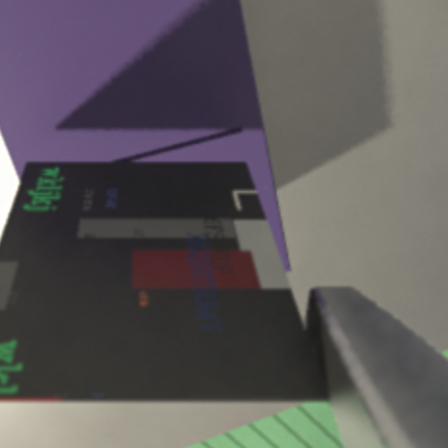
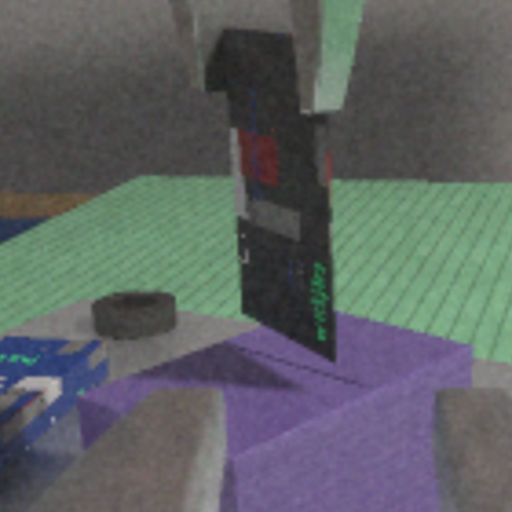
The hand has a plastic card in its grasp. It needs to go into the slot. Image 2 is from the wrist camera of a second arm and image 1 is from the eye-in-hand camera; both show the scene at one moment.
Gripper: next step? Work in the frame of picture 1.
Roll the plastic card 16 degrees anticlockwise, as seen from its tail end. Move the plastic card 1 mm to the right and 2 mm away from the viewer. Then slide it straight in.

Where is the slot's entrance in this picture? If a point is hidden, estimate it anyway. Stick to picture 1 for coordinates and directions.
(138, 156)

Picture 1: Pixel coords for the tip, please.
(136, 162)

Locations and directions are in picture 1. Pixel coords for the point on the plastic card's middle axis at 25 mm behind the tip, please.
(136, 207)

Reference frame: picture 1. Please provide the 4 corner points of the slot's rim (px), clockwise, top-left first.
(41, 179), (238, 127), (239, 132), (43, 184)

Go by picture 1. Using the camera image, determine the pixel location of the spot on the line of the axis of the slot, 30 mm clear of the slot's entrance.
(139, 207)

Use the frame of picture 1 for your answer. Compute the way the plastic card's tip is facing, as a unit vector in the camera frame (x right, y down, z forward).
[0.00, -0.52, 0.85]

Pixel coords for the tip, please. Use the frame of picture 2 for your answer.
(286, 337)

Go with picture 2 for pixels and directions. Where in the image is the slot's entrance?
(293, 364)

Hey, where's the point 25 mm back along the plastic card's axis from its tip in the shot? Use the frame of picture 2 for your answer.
(282, 254)

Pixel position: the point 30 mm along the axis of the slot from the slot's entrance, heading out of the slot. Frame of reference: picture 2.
(288, 267)

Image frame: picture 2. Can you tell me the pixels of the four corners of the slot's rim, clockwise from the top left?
(231, 346), (234, 345), (362, 384), (358, 385)

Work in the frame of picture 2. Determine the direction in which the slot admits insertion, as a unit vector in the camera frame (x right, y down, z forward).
[0.03, 0.93, 0.36]

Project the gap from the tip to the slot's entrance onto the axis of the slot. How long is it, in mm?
9 mm

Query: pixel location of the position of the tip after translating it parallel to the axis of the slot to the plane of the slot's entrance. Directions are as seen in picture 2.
(288, 366)

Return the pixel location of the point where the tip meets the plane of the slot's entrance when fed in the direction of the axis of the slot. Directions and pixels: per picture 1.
(136, 148)
